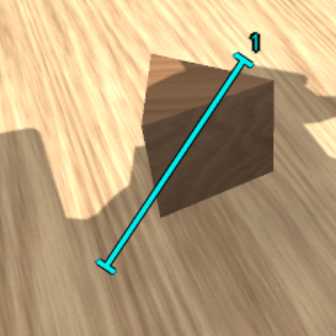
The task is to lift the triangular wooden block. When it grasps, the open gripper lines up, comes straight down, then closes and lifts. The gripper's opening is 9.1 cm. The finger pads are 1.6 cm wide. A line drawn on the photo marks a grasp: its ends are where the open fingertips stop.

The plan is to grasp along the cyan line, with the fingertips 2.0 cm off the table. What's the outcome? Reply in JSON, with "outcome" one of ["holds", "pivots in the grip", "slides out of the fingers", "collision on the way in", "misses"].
{"outcome": "holds"}
